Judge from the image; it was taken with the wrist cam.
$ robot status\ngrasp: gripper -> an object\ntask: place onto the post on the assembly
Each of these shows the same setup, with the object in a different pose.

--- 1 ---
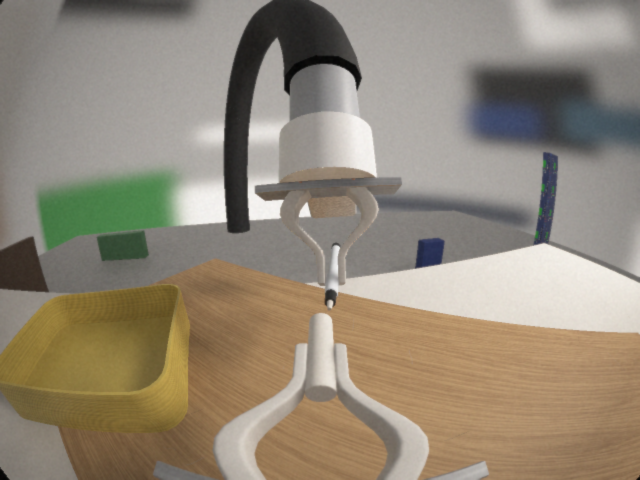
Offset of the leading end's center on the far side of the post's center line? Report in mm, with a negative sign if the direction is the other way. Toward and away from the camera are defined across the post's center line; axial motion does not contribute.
-0.4
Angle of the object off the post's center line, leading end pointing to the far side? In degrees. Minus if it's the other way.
-1.7
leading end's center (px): [320, 321]
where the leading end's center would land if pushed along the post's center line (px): [322, 307]
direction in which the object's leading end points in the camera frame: [-0.01, -0.32, 0.95]

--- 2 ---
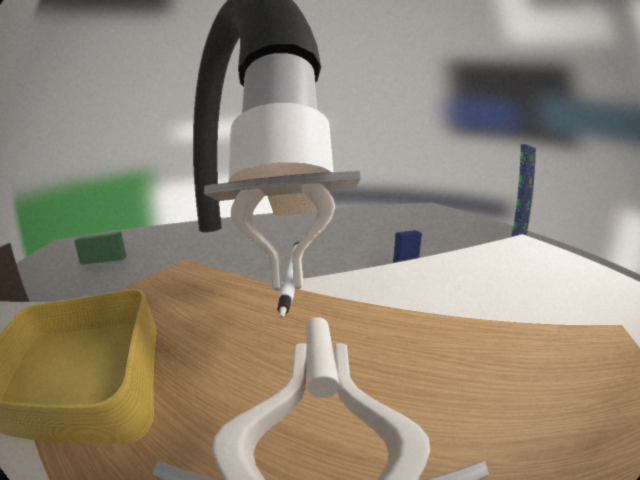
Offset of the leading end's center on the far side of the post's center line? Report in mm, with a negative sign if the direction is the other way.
1.5
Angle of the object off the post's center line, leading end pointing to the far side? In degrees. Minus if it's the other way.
8.3
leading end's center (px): [317, 326]
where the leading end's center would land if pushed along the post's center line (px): [317, 323]
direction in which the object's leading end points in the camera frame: [-0.07, -0.17, 0.98]

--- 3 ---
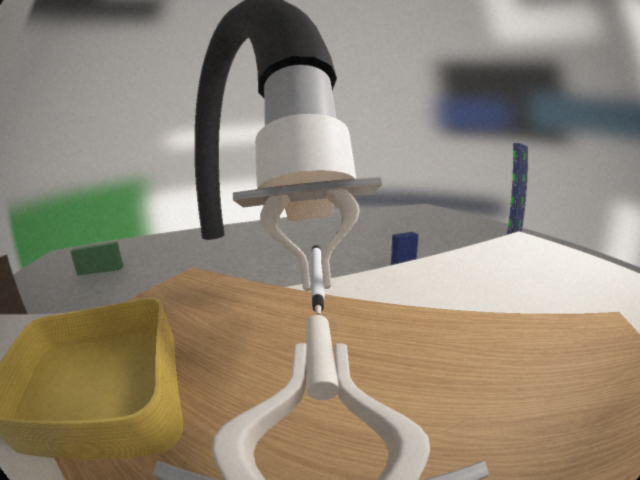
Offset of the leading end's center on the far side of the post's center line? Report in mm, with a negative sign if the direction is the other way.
-1.5
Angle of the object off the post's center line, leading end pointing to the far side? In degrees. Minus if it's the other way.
2.0
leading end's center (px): [317, 324]
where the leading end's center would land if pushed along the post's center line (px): [316, 312]
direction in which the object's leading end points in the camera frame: [-0.07, -0.25, 0.97]

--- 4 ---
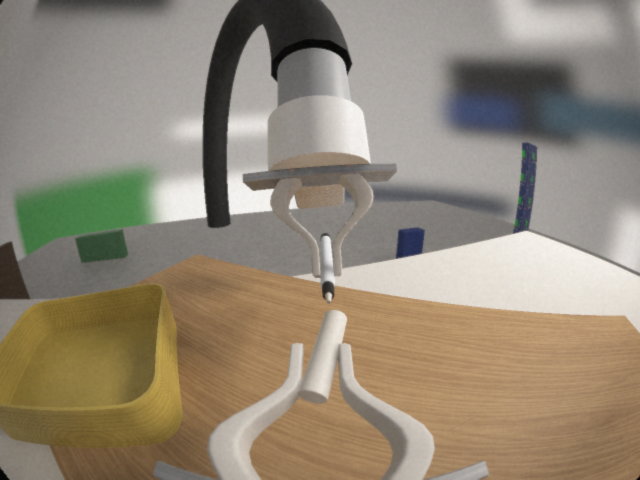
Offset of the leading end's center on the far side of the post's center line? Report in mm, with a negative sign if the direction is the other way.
3.3
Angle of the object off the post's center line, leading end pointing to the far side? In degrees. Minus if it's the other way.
-8.5
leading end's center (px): [335, 317]
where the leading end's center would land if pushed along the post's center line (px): [334, 306]
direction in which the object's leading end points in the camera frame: [0.23, -0.45, 0.86]

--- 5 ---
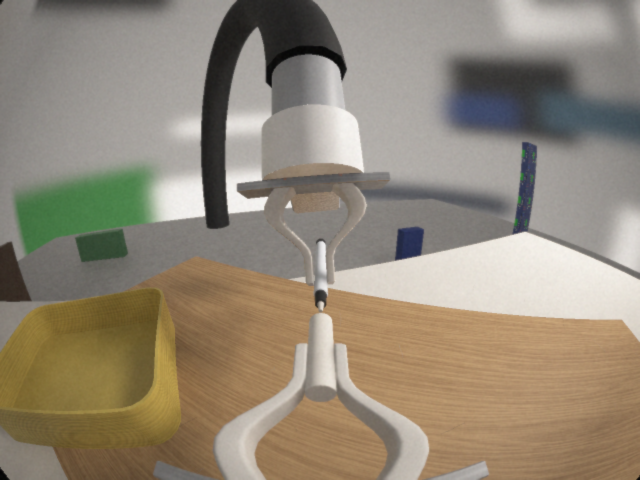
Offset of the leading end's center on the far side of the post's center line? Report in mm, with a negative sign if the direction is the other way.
0.0
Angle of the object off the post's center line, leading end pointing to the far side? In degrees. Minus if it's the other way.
0.0
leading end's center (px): [320, 321]
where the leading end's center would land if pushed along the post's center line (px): [320, 310]
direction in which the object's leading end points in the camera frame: [-0.01, -0.32, 0.95]

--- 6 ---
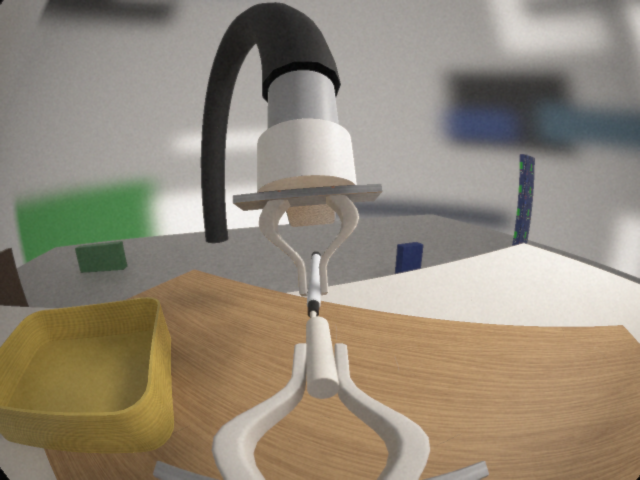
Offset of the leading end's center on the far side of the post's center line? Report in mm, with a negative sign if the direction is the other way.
-2.0
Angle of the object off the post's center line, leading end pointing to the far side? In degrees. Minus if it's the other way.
3.6
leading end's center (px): [317, 325]
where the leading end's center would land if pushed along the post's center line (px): [317, 317]
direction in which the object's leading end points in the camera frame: [-0.07, -0.19, 0.98]

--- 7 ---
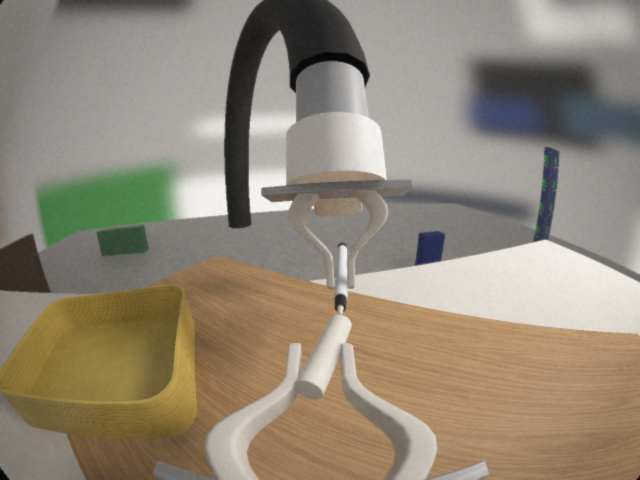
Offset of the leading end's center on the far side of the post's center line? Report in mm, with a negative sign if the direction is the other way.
-3.4
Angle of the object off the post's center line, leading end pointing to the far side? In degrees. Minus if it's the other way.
0.9
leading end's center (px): [340, 323]
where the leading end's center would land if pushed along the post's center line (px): [341, 309]
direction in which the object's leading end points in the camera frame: [0.32, -0.28, 0.90]
